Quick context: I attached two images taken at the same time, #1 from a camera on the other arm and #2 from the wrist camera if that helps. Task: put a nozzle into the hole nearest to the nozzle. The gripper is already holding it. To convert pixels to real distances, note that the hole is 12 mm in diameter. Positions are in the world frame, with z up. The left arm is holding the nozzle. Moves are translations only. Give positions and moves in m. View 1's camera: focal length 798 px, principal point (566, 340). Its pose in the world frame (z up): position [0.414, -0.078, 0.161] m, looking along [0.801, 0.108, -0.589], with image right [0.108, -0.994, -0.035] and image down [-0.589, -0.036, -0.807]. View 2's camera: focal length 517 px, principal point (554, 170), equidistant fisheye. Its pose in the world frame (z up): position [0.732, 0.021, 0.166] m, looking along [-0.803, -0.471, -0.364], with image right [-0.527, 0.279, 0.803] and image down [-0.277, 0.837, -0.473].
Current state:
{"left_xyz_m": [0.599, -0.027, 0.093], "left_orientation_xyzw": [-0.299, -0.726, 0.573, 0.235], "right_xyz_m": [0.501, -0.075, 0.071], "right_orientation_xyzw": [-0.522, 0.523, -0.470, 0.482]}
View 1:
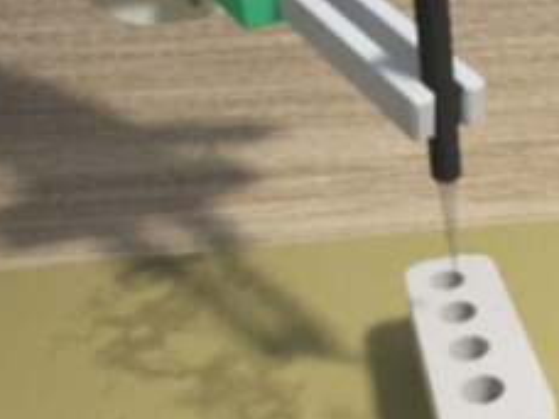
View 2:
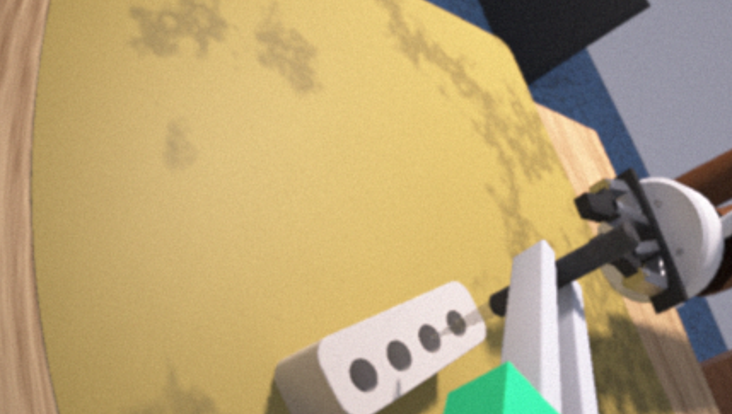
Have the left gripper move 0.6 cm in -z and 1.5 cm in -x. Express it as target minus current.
[-0.015, 0.000, -0.006]
